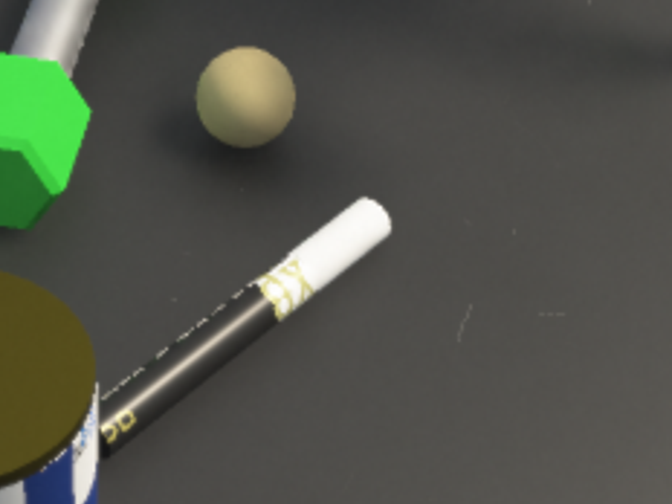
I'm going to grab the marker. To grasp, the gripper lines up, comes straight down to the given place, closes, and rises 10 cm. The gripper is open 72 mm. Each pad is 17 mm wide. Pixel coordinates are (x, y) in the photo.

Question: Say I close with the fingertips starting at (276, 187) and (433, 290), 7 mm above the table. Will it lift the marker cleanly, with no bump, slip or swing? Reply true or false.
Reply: true
